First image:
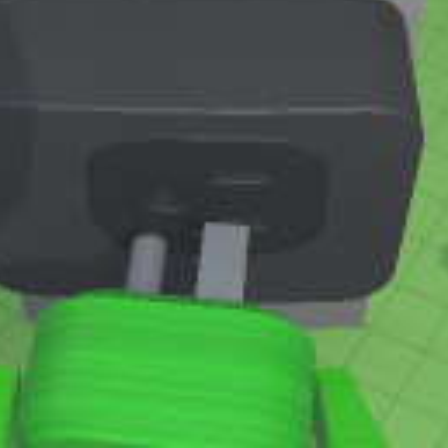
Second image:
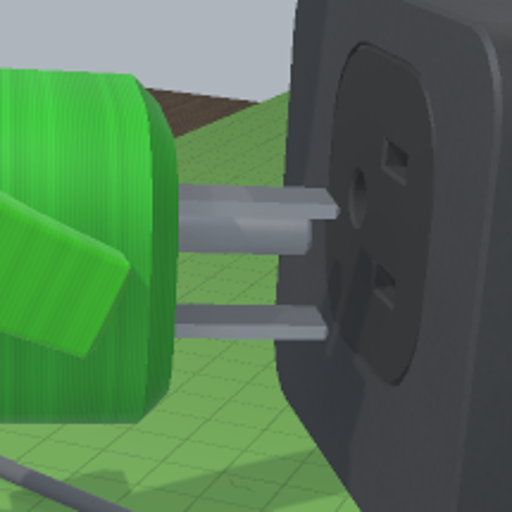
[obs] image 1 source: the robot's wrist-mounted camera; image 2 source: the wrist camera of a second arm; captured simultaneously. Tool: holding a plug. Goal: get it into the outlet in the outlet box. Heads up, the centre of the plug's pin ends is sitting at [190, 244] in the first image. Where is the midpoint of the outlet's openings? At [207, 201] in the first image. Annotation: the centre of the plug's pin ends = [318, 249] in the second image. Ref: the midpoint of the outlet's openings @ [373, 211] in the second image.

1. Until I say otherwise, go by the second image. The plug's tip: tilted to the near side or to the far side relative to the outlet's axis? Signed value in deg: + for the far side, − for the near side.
-4
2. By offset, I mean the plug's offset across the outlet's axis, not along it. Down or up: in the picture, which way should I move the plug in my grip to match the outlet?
up
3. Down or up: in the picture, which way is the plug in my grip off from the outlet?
down
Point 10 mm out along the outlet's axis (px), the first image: [205, 257]
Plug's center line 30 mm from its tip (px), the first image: [165, 422]
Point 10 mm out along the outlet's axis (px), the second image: [280, 210]
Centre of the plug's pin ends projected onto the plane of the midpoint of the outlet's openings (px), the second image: [363, 249]
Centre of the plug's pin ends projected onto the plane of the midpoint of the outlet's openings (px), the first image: [191, 218]
